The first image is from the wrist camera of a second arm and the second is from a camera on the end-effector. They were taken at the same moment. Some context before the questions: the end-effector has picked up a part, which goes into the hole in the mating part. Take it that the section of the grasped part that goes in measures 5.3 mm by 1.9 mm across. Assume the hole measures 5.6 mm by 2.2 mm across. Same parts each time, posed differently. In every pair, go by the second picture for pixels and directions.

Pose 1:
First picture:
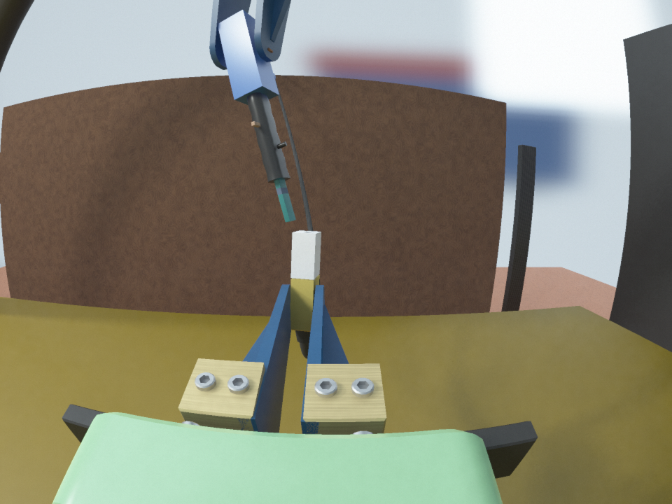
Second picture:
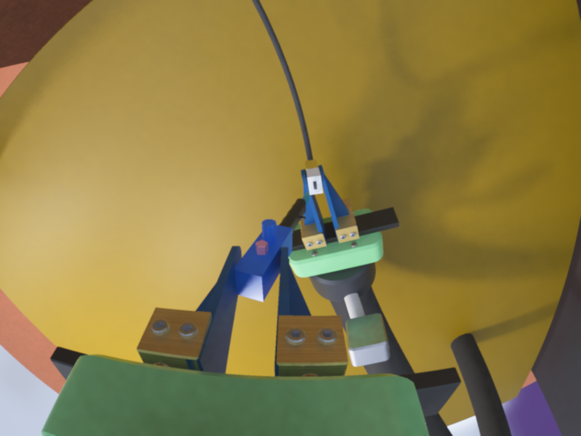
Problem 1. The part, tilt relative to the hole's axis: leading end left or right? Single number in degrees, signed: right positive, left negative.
19
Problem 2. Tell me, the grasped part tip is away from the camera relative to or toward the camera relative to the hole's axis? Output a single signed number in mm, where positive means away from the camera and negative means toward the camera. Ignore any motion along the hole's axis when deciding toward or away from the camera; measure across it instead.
4
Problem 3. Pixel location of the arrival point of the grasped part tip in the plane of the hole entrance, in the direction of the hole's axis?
(307, 193)

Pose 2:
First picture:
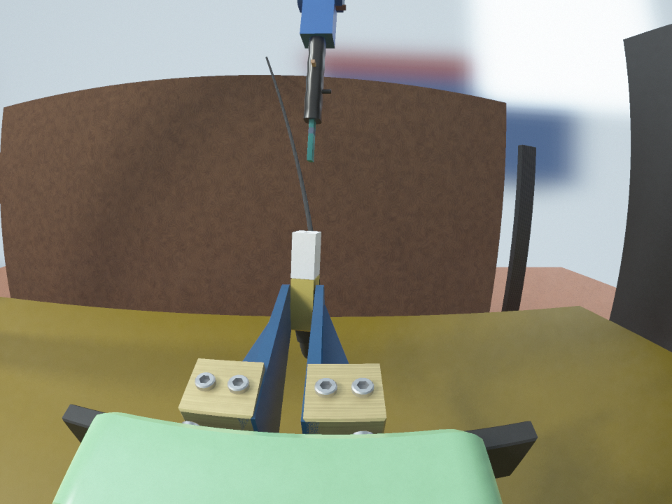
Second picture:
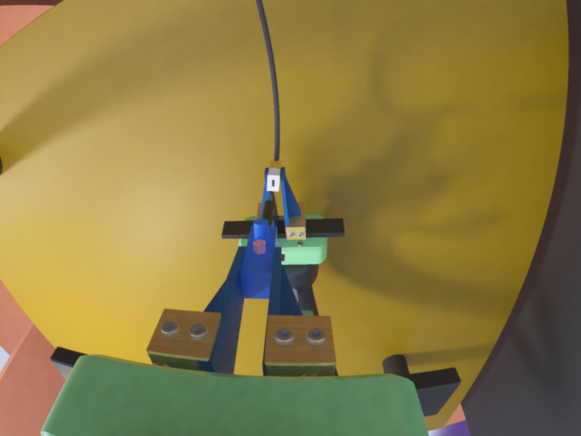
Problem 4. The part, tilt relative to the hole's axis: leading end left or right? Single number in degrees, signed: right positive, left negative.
0
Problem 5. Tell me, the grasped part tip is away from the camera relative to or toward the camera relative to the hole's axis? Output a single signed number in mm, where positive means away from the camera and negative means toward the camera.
0
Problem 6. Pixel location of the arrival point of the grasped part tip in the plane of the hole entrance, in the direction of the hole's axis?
(273, 183)

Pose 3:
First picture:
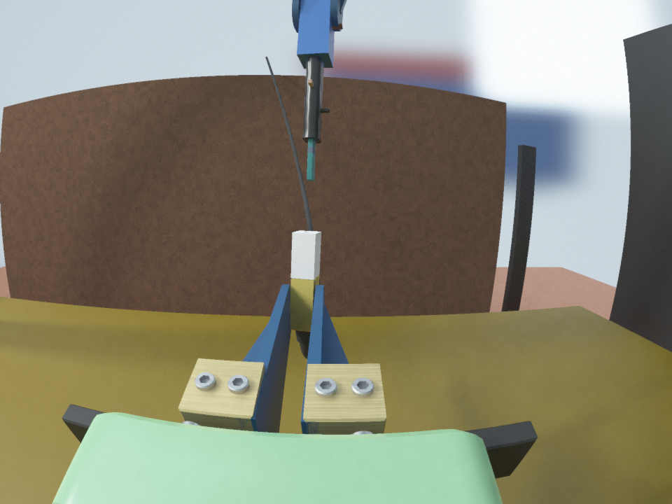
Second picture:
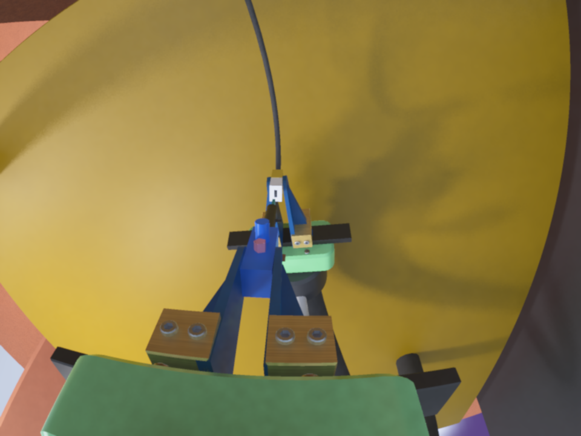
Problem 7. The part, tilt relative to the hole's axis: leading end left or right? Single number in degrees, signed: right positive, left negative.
2
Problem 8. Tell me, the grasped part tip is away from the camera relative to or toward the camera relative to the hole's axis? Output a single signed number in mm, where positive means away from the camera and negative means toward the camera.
-2
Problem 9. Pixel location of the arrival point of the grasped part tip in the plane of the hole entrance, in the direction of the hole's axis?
(275, 191)
